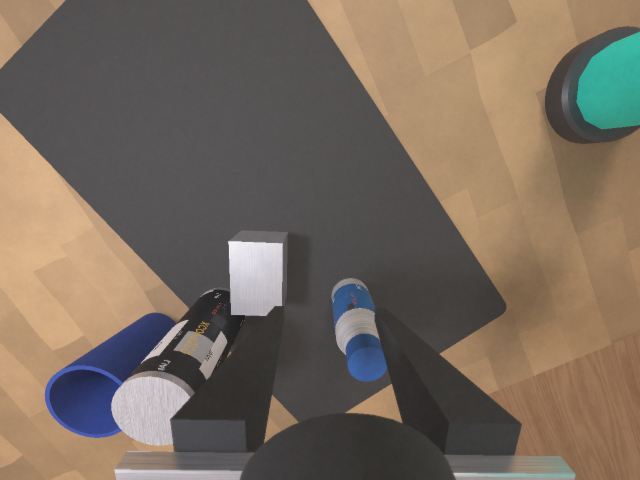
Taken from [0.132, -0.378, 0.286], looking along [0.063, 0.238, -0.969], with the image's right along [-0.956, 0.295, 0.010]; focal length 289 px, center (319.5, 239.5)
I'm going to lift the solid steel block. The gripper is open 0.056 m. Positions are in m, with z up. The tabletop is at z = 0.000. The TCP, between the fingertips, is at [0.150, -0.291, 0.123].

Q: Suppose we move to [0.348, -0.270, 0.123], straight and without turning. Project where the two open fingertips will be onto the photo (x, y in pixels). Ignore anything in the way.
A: [18, 417] and [101, 418]

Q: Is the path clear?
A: No.

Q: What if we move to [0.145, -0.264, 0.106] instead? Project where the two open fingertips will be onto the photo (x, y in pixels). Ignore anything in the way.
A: [306, 332] and [386, 333]

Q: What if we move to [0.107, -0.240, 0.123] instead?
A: [373, 361] and [458, 363]

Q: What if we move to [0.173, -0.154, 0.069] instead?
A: [315, 419] and [376, 420]

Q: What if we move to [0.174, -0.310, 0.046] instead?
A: [260, 257] and [325, 259]

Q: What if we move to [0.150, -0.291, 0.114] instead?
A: [286, 305] and [372, 307]

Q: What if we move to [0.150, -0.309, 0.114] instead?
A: [277, 280] and [365, 282]

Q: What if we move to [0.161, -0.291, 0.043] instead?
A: [282, 271] and [345, 273]

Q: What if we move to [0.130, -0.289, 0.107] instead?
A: [316, 294] and [399, 296]
